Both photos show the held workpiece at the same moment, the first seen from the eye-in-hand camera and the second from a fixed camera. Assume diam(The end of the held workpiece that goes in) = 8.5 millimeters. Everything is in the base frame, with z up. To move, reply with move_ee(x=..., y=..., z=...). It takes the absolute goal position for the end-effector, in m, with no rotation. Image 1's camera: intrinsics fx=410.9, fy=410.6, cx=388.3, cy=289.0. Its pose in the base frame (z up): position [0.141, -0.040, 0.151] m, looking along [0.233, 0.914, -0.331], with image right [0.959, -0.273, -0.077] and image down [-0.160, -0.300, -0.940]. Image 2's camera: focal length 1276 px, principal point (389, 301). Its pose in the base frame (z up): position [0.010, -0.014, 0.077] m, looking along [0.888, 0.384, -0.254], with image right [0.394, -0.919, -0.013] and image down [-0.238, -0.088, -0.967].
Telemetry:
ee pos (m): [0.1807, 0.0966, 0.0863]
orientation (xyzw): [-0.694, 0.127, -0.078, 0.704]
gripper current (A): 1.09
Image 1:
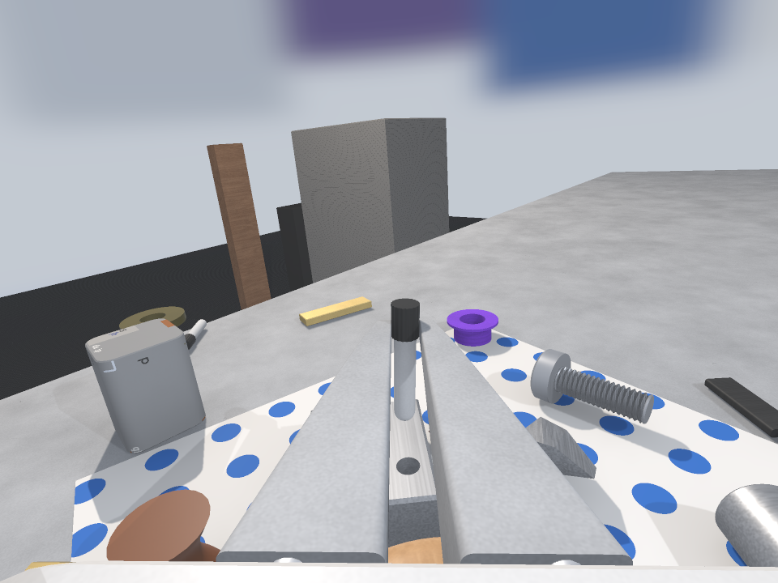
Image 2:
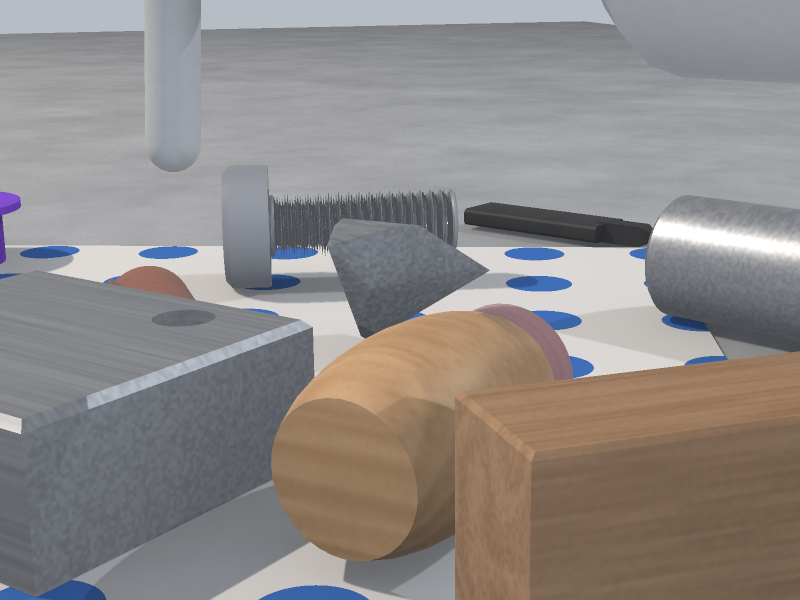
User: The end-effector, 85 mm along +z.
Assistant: move_ee(x=0.1807, y=0.0966, z=0.1713)
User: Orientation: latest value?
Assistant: [-0.694, 0.127, -0.078, 0.704]
